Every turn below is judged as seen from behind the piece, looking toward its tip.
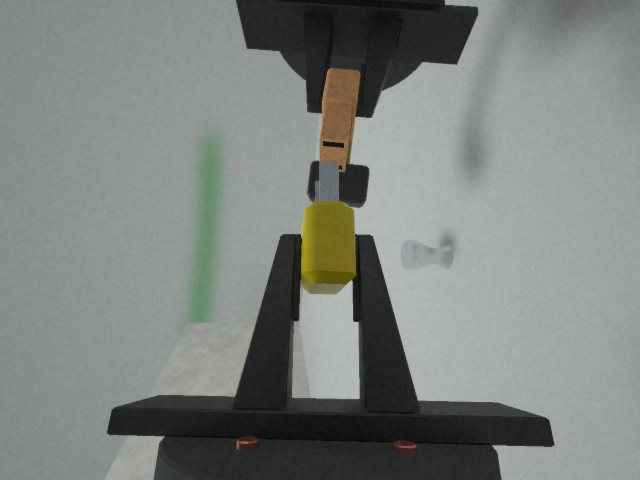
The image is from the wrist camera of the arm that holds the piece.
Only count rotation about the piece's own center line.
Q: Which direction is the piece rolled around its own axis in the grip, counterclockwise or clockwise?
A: Clockwise
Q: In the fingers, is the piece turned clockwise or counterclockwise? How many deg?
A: Clockwise, 8°
